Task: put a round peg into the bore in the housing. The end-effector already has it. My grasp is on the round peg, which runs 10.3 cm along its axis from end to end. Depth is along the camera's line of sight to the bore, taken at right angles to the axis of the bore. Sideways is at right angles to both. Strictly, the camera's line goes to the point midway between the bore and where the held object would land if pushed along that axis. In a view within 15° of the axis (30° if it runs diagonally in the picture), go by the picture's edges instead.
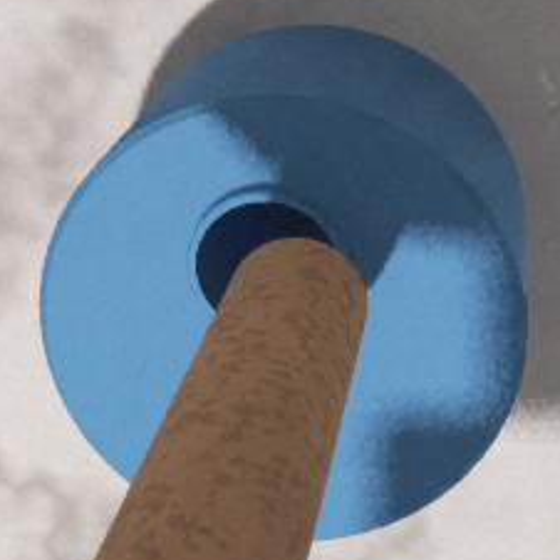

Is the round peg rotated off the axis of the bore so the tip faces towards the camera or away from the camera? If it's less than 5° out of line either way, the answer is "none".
none
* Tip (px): [298, 302]
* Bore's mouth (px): [267, 269]
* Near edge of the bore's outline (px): [291, 207]
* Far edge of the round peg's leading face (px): [275, 360]
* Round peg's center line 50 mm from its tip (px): [241, 459]
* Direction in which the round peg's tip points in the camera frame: [0.02, -0.34, 0.94]
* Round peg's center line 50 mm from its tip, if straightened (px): [242, 459]
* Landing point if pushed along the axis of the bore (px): [309, 271]
